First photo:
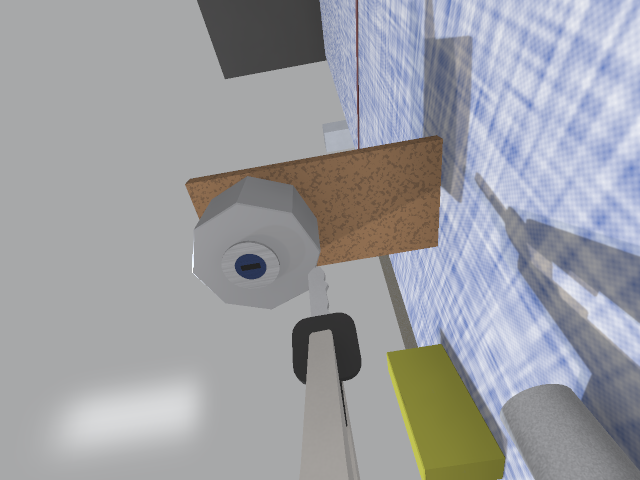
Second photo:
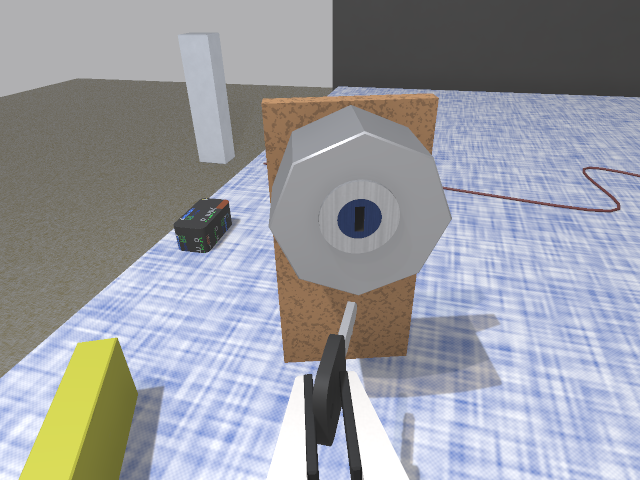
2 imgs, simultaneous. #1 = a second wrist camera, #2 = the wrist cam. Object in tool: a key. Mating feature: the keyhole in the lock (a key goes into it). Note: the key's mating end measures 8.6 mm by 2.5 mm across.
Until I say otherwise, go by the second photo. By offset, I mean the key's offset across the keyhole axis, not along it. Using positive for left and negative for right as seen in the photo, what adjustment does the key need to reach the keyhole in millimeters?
-8.8 mm
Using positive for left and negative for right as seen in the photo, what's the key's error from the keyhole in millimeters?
+8.8 mm
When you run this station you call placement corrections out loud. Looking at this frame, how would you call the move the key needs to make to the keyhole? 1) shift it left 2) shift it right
2
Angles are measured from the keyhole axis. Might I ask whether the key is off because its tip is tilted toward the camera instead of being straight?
No
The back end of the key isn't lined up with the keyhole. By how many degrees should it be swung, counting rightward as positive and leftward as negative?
+16°
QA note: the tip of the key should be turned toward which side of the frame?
Left
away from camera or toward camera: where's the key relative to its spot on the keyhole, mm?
away from camera, 29.4 mm
